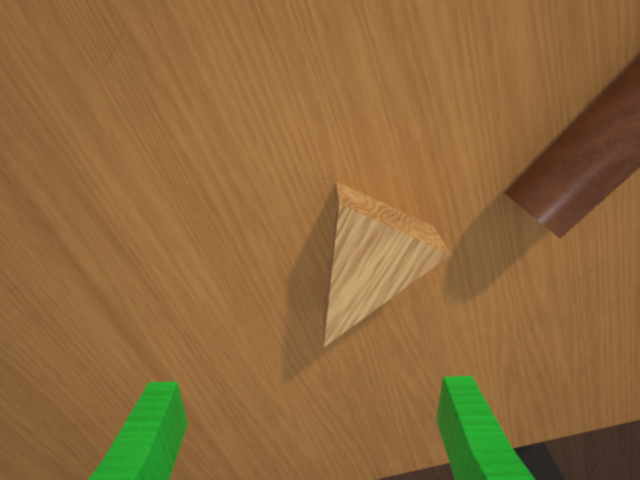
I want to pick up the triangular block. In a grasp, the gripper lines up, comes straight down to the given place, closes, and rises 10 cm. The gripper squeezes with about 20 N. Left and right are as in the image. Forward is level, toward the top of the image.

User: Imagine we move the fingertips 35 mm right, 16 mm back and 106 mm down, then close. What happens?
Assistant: It's held firmly, and lifts cleanly.

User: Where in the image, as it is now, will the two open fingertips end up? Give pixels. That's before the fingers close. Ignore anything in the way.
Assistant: (303, 271) and (444, 268)

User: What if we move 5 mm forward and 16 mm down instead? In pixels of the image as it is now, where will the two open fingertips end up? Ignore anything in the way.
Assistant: (195, 356) and (428, 351)

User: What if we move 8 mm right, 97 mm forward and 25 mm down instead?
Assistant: (184, 69) and (494, 62)
